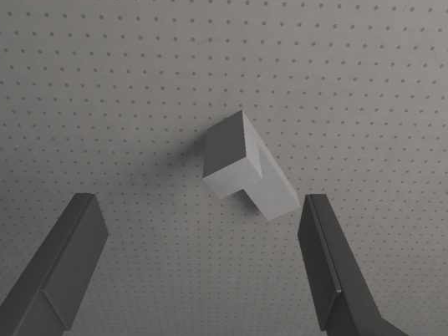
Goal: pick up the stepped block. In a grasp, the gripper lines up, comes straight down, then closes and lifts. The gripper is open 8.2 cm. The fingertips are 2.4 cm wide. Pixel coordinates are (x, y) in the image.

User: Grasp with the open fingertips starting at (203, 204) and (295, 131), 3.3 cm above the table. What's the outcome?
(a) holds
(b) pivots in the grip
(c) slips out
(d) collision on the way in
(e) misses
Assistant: a
